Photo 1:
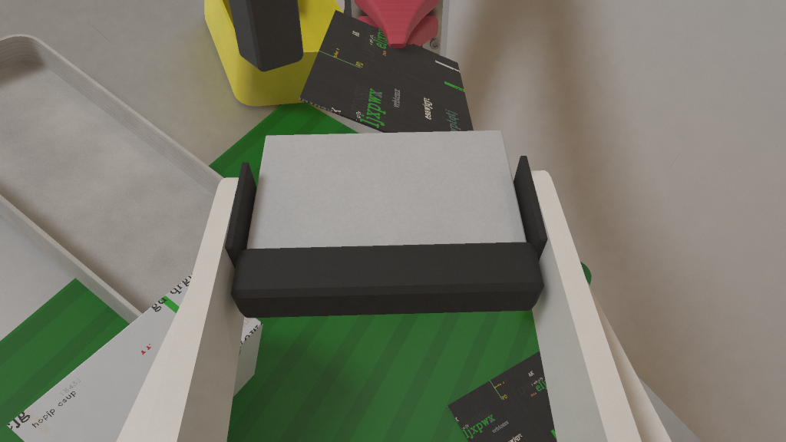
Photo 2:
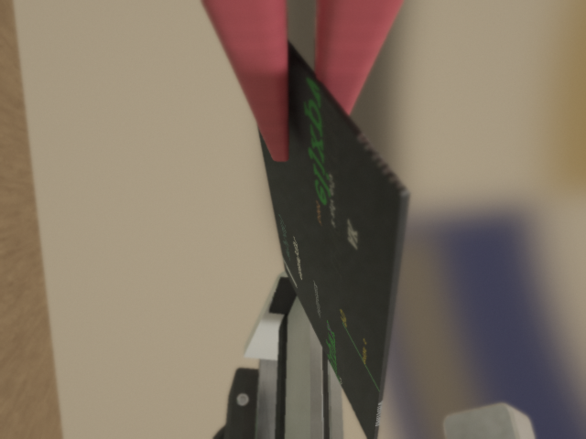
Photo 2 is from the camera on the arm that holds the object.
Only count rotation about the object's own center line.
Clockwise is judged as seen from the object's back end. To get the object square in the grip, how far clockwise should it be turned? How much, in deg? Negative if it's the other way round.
23

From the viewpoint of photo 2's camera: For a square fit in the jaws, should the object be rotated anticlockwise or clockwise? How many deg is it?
23 degrees clockwise

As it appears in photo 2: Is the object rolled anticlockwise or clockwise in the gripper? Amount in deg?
23 degrees anticlockwise
